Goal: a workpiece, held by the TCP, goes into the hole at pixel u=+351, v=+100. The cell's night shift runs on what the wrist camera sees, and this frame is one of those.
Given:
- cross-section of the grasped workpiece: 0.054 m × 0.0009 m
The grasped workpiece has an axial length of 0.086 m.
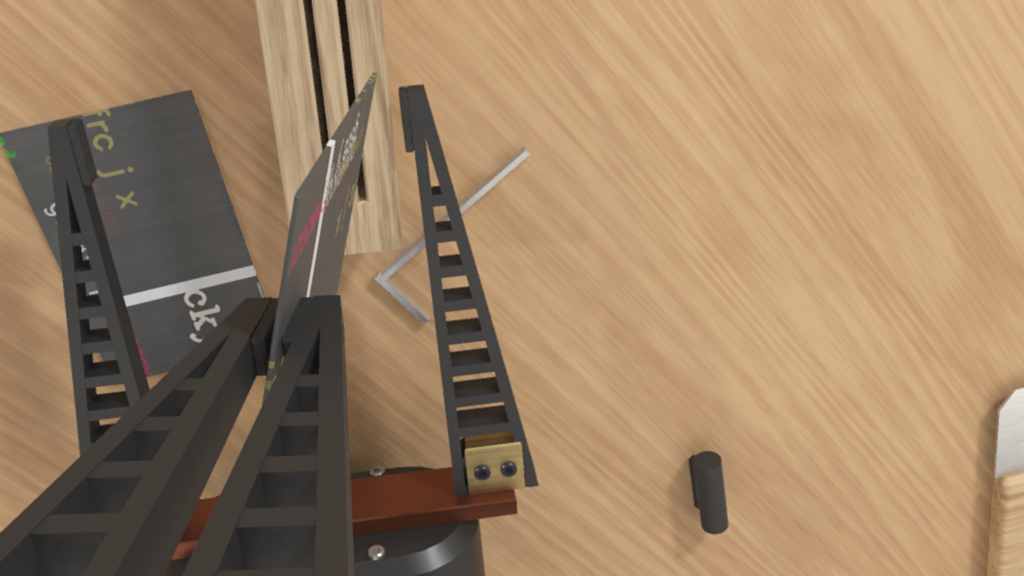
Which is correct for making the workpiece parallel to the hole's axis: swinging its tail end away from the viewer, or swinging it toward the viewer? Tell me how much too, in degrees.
4 degrees away

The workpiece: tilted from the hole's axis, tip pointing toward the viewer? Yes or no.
No

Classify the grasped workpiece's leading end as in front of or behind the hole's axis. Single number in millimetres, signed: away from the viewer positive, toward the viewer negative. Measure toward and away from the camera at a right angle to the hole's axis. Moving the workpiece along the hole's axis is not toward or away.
11

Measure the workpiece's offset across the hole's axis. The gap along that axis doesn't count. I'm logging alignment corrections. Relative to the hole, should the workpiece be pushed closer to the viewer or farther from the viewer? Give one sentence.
It should be pushed closer to the viewer.

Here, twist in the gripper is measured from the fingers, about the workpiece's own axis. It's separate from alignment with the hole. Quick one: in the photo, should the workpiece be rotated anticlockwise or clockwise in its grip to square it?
It should be rotated anticlockwise in its grip.

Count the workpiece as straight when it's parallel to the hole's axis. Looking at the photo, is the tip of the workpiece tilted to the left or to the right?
To the right.

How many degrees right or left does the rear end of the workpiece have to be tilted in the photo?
10° right.

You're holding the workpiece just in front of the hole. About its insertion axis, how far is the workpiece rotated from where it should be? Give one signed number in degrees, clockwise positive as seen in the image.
+15°

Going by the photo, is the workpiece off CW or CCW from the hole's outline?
It's off 15° CW.

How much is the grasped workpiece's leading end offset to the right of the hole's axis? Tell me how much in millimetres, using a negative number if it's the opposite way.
-1

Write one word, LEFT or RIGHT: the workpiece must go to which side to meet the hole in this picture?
RIGHT
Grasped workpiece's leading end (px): (354, 187)
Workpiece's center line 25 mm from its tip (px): (336, 224)
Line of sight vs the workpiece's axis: 20 degrees
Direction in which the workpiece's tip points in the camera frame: [0.00, -0.40, 0.92]
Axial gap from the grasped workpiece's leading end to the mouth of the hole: 30 mm
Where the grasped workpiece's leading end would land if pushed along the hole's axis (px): (351, 144)
